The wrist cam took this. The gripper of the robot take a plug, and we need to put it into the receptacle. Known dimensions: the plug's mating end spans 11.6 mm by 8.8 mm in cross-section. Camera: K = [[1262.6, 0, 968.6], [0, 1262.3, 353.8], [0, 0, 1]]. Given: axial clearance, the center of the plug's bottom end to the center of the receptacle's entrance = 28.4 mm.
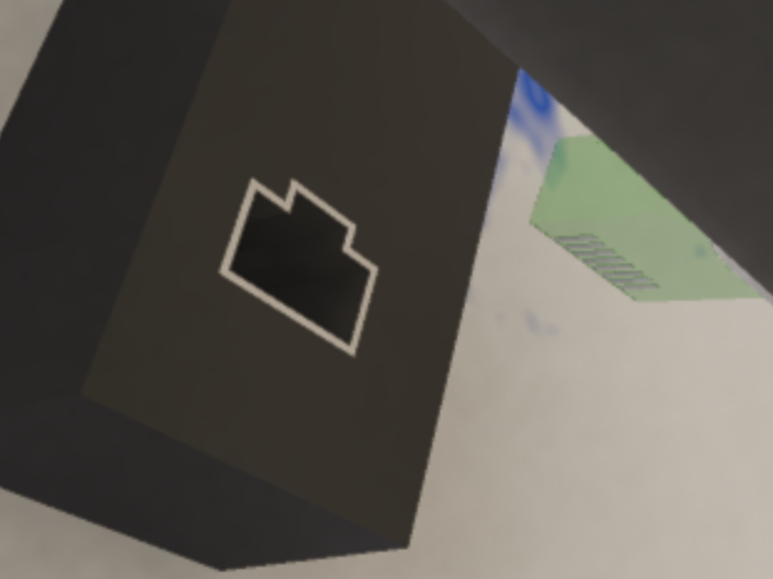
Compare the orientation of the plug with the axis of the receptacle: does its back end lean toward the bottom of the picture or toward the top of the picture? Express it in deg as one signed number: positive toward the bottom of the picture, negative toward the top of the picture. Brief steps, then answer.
Tip at (596, 223)
10 mm back along its center line: (711, 215)
If it were straight, that would be at (722, 198)
The difference has a component of 14.4 px toward the bottom of the picture
At about 14.93 px/mm, that's 14.4 / 14.93 = 1.0 mm
Its back end leans asin(1.0 / 10) = 6° that way, so its tip points toward the top of the picture
Final answer: 6
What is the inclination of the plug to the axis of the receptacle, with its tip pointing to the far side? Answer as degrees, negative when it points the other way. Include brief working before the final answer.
If it were straight, the plug would be seen about 58° from end-on
It's seen about 48° from end-on
Its back end leans 58 - 48 = 10° to the near side, so its tip points to the far side
Final answer: 10
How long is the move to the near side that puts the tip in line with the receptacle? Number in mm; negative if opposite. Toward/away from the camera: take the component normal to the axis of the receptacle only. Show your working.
Tip at (596, 223), receptacle at (304, 270)
Gap along the axis ≈ 28.4 mm
Pushed straight in, it lands at (279, 287)
Its miss has a component of 29.0 px to the near side
Scale that way ≈ 9.94 px/mm
Offset = 29.0 / 9.94 = 2.9 mm
Final answer: -2.9
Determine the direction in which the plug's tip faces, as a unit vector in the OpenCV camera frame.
[-0.90, 0.01, 0.43]
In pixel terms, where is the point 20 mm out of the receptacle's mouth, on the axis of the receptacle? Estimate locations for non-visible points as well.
(517, 226)
